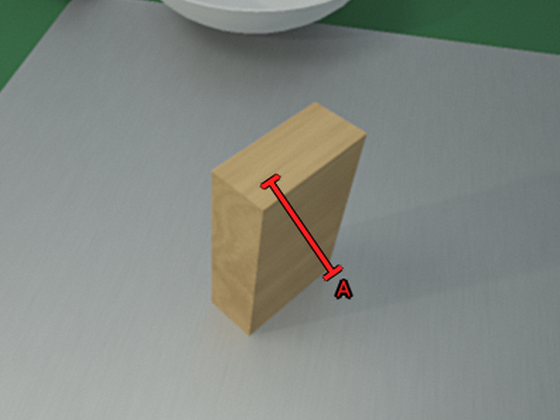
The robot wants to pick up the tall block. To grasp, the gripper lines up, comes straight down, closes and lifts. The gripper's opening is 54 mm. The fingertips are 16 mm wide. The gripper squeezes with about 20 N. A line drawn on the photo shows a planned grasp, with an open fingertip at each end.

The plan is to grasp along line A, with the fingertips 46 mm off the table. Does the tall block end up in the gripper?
Yes.
